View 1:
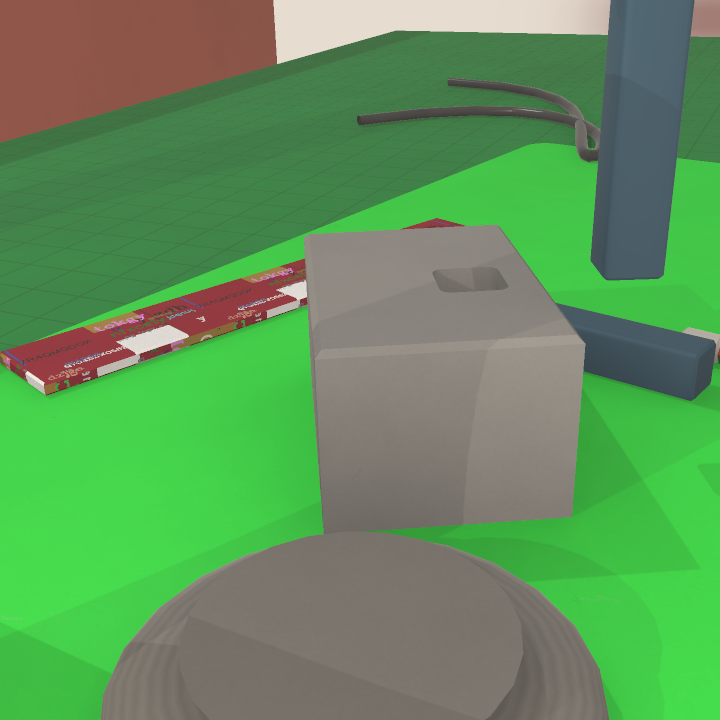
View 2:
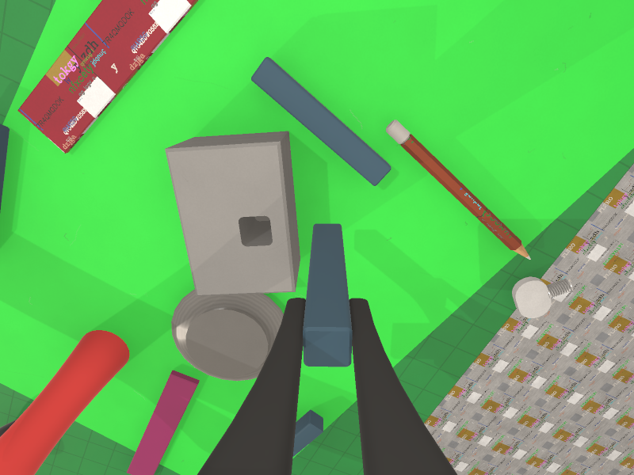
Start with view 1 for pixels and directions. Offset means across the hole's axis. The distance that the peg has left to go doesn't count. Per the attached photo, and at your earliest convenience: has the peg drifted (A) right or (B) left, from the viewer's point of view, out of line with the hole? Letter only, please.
A
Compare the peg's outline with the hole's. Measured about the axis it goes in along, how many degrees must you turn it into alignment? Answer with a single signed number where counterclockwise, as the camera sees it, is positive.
+3 degrees
